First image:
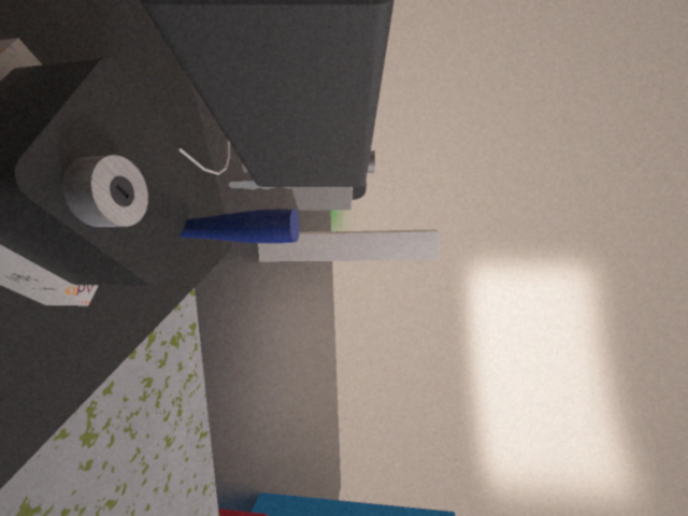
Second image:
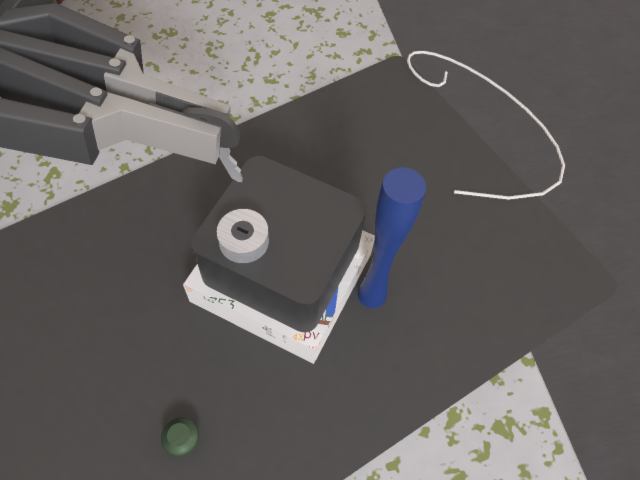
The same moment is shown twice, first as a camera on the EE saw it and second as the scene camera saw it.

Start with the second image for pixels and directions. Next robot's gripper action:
Swing the gripped key's rear end 12.7° right and 2.0° away from the camera, pivoting on its tip. Roll it 12.9° clockwise, as seen from its rear end. Move the gripped key 2.6 mm left and 1.3 mm towards the camera. Then guide it straight in.
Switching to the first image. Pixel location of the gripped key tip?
(230, 184)
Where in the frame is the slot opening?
(122, 191)
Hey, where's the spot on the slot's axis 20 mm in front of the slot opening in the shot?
(166, 189)
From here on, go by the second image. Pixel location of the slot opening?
(242, 230)
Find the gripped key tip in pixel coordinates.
(240, 180)
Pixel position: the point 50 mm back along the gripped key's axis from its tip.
(205, 119)
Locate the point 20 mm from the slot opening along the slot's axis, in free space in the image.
(239, 211)
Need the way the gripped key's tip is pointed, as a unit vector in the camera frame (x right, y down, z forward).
[0.17, 0.41, 0.89]
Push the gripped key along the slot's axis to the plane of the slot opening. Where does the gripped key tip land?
(246, 227)
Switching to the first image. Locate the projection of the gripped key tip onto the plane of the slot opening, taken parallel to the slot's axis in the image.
(127, 188)
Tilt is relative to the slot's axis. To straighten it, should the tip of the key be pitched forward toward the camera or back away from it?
The tip should be pitched forward toward the camera.
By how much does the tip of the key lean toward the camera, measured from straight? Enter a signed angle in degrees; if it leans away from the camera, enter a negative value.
-12.8°
